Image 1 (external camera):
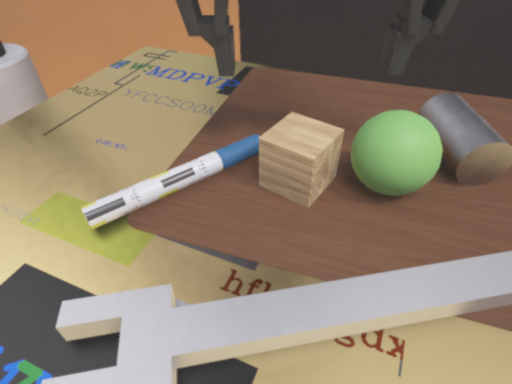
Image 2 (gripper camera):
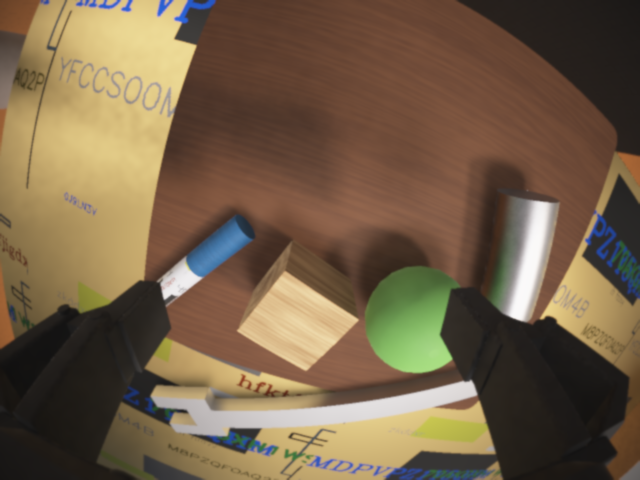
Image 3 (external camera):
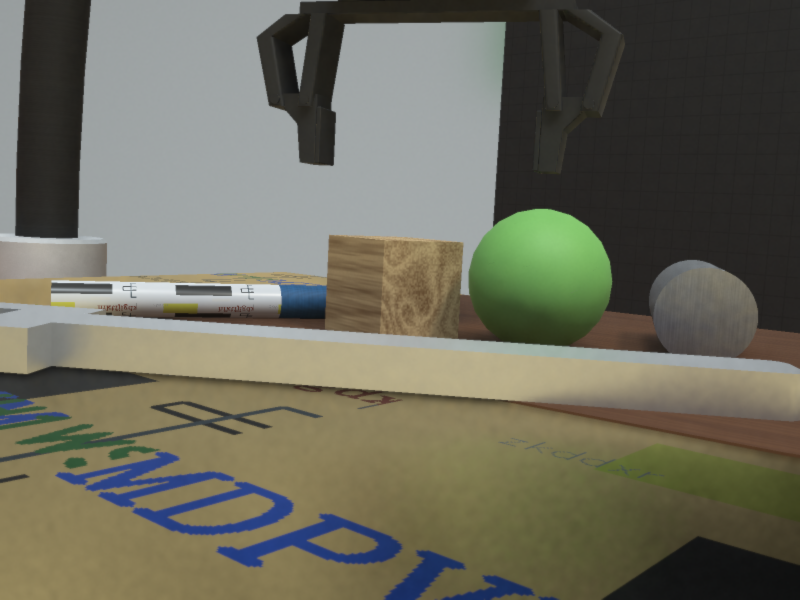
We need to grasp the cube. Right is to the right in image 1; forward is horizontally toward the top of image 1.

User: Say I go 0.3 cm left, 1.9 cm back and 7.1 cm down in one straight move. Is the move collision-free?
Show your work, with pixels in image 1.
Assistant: Path of the gripper's tip: [308, 69] to [299, 169]
Height above the table: 7.4 cm to 0.4 cm
After 2.4 cm, a finger hits the ball at [393, 110].
Answer: No.
